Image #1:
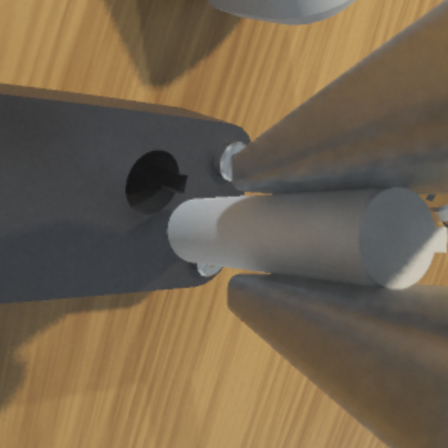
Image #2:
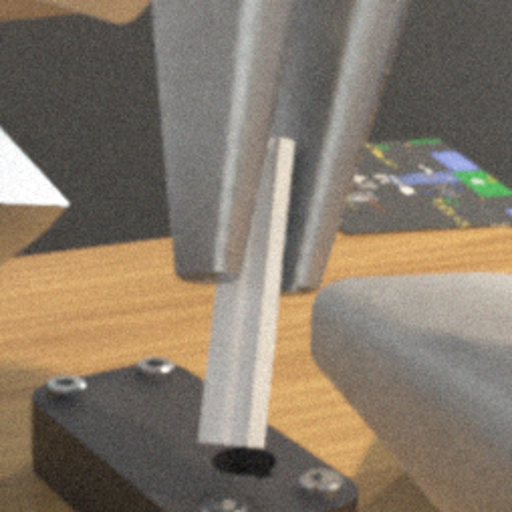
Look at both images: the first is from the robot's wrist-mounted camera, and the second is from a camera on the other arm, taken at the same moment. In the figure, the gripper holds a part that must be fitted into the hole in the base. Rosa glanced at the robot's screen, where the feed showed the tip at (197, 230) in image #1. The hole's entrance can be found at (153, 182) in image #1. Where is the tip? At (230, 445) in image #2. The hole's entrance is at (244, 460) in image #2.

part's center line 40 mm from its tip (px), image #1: (375, 237)
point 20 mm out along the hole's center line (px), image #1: (251, 227)
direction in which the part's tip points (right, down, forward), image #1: [-0.51, -0.02, 0.86]
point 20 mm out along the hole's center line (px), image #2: (247, 330)
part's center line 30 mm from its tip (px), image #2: (254, 233)
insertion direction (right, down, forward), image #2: [-0.04, 0.98, 0.20]
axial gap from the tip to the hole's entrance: 6 mm
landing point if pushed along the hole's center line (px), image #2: (230, 482)
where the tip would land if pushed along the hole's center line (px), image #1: (172, 218)

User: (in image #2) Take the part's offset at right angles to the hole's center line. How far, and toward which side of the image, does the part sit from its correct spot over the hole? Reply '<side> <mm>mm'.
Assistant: left 2mm

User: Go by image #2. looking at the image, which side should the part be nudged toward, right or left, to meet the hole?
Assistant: right

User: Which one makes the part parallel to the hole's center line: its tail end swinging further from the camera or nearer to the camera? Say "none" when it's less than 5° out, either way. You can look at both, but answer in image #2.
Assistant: nearer

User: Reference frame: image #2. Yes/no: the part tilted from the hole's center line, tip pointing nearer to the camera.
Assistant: yes

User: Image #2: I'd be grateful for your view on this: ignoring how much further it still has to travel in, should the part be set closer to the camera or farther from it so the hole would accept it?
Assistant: farther

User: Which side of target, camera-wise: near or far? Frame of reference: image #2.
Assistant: Near.

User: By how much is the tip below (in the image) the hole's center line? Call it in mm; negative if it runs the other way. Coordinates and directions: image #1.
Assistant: 3

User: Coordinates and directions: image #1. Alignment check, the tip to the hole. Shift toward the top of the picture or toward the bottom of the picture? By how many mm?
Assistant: up, 3 mm
